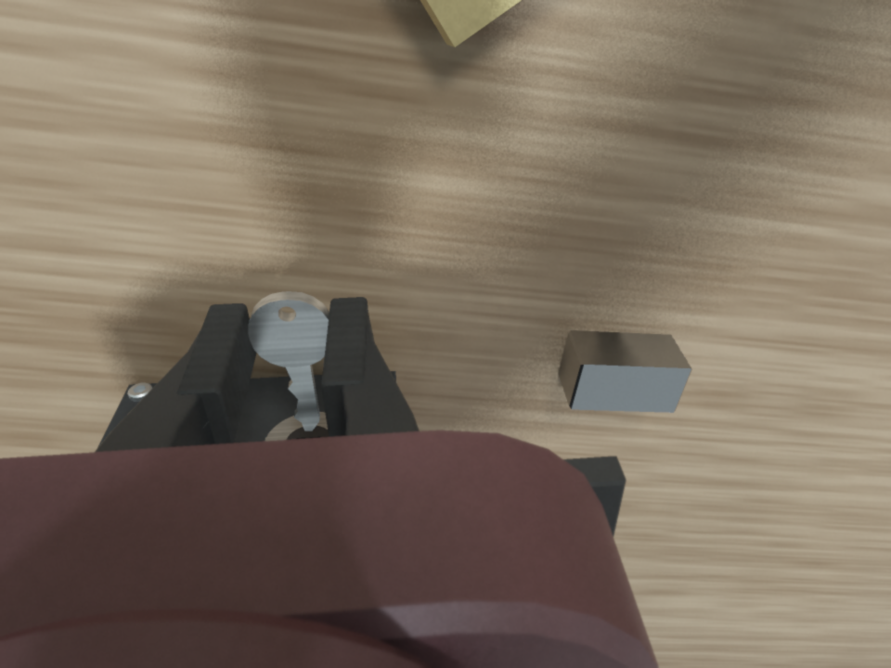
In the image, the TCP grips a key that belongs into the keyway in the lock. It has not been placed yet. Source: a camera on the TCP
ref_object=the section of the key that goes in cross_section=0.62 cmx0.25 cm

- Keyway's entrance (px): (308, 441)
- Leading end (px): (309, 427)
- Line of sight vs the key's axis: 47.9 degrees
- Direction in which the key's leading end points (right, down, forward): [0.01, 0.81, 0.59]
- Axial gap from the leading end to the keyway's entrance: 4.5 mm
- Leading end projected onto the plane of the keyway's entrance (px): (311, 440)

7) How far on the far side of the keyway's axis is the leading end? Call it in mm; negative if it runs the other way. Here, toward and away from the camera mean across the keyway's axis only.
0.4

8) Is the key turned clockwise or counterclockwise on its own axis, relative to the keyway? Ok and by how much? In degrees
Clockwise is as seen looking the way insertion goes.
Counterclockwise, 0.7 degrees
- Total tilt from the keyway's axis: 0.1 degrees
